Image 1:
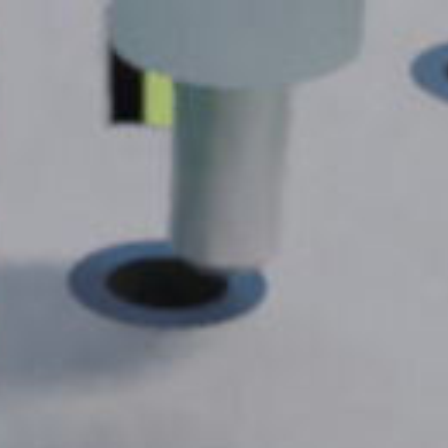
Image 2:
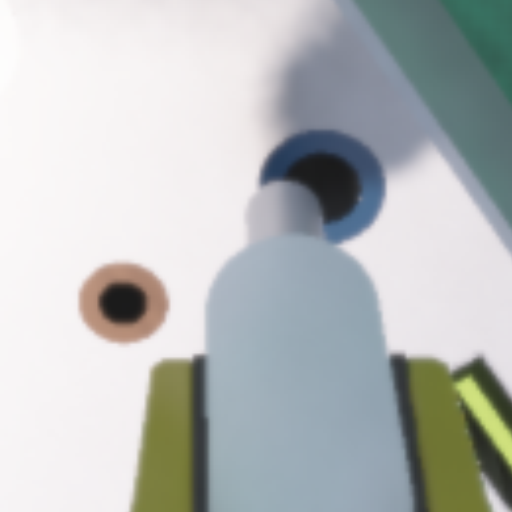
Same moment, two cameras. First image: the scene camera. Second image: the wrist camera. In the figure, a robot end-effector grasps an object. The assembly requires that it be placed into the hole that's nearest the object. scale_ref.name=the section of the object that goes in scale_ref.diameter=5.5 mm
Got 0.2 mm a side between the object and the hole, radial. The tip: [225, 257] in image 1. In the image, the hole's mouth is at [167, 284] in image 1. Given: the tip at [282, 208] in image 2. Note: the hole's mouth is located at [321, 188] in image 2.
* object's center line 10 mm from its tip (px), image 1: [234, 57]
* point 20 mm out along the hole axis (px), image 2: [346, 387]
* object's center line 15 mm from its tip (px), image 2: [296, 356]
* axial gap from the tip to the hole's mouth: 2.2 mm
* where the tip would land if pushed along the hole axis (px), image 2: [280, 189]
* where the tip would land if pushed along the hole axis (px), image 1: [223, 299]
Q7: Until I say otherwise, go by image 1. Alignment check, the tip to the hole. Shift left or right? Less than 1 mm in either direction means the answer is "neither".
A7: left
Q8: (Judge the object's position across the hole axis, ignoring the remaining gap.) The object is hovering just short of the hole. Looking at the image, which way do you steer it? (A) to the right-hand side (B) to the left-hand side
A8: B
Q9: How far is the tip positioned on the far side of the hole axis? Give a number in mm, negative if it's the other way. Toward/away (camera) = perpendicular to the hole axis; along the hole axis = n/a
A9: -1.4
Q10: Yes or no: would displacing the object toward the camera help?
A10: No
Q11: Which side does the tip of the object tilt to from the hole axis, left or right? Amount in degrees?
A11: 0°
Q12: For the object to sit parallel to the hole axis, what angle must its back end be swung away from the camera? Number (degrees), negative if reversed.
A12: 0
